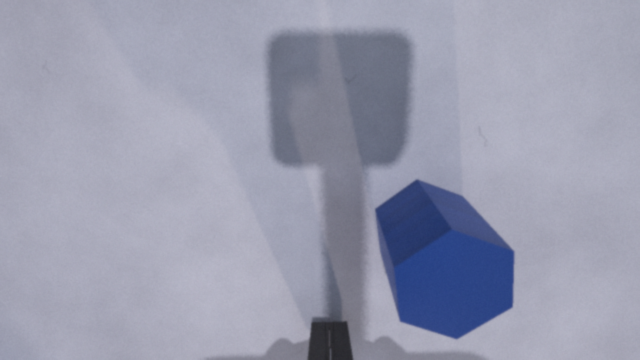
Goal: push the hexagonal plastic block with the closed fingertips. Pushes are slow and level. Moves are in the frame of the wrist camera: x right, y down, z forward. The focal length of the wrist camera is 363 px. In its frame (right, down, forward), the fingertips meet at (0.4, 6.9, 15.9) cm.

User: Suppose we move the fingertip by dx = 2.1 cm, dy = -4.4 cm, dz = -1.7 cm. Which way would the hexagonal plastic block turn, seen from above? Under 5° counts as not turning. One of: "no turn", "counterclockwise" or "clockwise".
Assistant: clockwise
